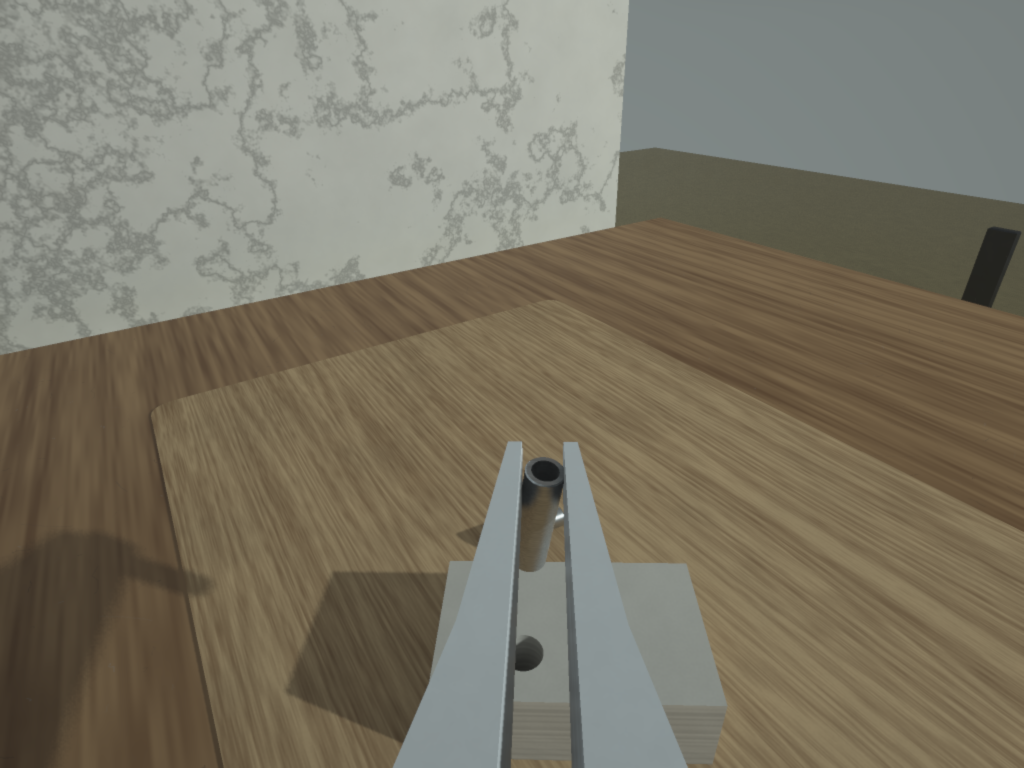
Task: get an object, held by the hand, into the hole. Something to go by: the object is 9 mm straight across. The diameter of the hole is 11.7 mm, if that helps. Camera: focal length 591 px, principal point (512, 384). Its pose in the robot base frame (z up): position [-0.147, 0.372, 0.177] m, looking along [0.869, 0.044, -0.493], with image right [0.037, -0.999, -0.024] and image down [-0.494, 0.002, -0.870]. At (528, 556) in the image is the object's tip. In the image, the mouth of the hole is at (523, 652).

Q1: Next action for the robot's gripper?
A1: Tilt the object's tail end 7° to the left and 8° further from the camera, pivoting on its lower end. Shift the object 1.9 mm to the left and 1.9 mm further from the camera. Then slide it straight in.
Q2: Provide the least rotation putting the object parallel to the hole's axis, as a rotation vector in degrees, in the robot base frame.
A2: [-8, 8, 0]
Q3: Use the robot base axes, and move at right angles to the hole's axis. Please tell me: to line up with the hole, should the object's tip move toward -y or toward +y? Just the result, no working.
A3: +y
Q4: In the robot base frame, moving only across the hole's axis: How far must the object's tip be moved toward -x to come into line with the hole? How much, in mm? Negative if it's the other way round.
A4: -1.8
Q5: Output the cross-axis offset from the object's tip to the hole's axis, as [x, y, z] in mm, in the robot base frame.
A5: [1.8, 1.9, 0.0]
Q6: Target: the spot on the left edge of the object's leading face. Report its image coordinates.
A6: (510, 555)
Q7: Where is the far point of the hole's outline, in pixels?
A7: (522, 635)
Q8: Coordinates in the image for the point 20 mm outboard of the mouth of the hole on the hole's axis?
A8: (522, 604)
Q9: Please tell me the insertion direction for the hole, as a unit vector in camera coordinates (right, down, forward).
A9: [0.02, 0.87, 0.49]
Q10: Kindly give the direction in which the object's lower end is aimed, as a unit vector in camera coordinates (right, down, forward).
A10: [-0.10, 0.78, 0.61]
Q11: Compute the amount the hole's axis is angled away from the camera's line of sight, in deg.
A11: 36°
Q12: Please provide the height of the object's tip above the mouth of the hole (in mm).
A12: 39.8 mm
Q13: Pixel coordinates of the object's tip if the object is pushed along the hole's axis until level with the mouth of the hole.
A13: (529, 658)
